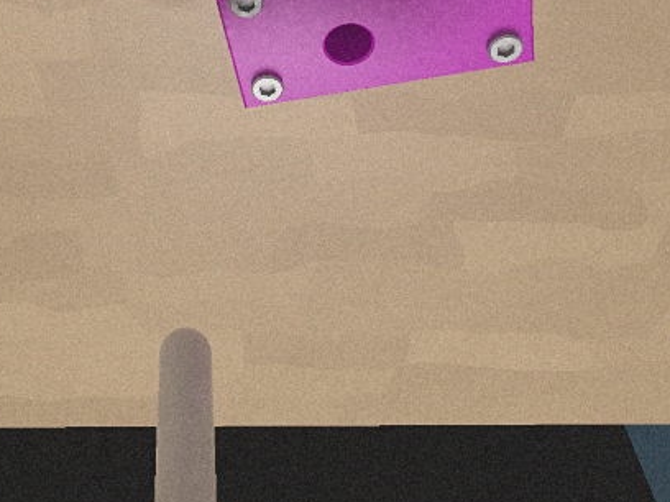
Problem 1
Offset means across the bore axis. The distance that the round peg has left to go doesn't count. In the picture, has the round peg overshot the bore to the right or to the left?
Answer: It has overshot to the left.
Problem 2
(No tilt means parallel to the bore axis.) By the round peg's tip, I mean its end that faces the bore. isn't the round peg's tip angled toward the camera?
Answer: yes
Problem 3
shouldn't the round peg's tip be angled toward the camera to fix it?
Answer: no
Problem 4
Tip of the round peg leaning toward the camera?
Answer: Yes
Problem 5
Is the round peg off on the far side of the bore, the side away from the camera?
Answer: Yes
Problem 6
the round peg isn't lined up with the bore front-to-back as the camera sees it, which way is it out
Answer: back, away from the camera
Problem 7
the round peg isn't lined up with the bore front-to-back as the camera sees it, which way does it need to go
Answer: forward, toward the camera
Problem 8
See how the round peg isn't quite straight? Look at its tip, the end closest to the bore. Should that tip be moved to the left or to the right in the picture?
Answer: Right
